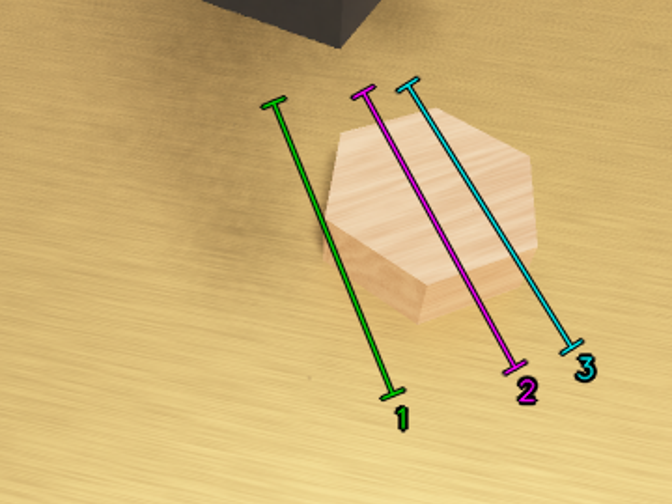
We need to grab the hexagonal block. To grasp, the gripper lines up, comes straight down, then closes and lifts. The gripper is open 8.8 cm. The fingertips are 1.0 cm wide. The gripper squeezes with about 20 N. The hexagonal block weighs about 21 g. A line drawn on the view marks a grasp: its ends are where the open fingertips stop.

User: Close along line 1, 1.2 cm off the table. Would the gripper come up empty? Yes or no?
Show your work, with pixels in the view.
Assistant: Open fingertips: (273, 102) and (392, 394)
Way in: clear.
The fingers overlap it by 0.5 cm from their tips.
They meet a corner or a slope.
That's too steep for friction to hold.
Answer: Yes
